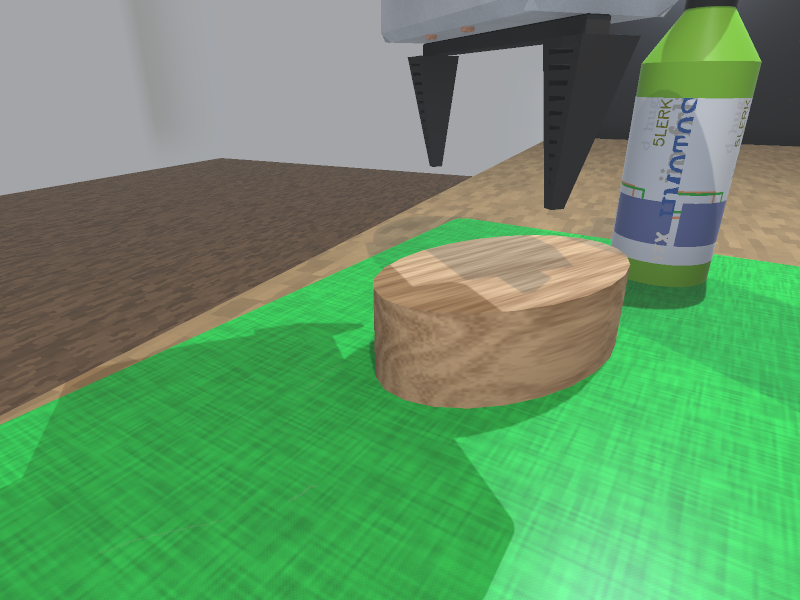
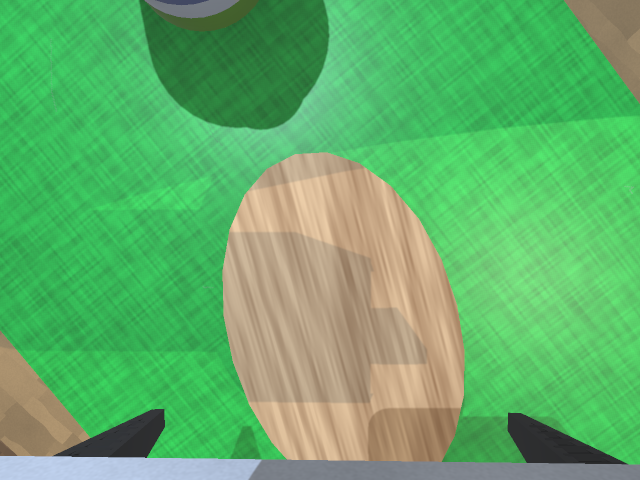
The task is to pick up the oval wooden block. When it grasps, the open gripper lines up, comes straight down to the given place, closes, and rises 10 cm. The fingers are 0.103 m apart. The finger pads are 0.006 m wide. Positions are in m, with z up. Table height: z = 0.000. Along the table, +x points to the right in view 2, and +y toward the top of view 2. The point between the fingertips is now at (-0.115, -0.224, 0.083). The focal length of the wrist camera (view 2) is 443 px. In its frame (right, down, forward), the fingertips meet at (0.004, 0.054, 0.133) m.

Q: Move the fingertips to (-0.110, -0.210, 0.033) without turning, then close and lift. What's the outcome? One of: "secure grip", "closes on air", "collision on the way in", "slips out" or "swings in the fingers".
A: secure grip

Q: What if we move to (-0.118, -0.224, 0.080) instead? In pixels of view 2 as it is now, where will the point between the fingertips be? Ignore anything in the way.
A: (323, 415)

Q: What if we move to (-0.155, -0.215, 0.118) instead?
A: (157, 456)
